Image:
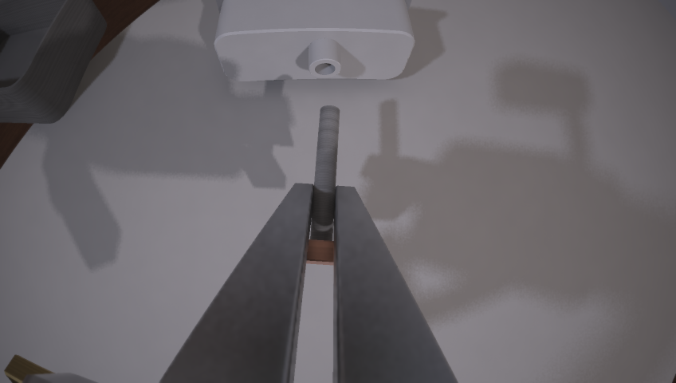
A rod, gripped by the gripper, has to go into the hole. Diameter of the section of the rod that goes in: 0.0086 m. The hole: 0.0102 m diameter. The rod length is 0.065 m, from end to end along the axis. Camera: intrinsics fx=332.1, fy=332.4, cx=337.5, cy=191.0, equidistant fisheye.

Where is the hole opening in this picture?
(325, 69)
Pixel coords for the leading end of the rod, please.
(330, 110)
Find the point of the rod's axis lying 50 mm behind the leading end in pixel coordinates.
(322, 224)
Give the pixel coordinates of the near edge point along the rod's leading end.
(329, 105)
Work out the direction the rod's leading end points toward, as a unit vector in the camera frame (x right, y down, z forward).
[0.05, -0.96, 0.29]
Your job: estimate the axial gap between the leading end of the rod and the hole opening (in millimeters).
29.1 mm
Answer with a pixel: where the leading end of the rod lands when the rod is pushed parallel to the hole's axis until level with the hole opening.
(327, 57)
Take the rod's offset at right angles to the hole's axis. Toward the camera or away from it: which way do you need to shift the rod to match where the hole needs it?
Away
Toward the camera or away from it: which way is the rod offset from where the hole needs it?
Toward
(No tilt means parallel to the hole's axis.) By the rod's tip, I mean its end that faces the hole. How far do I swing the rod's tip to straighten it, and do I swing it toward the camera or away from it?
2°, toward the camera
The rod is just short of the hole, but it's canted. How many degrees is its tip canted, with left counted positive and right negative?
-6°
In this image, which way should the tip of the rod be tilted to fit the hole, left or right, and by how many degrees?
Left, 6 degrees
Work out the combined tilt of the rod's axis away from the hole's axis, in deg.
6°
